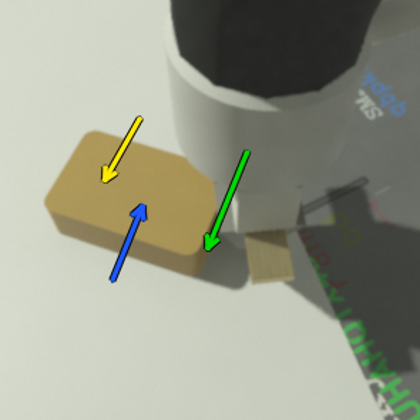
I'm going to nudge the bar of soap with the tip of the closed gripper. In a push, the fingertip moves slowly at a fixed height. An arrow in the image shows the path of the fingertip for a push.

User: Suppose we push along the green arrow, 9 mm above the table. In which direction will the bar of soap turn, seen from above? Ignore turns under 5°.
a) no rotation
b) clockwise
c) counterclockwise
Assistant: b
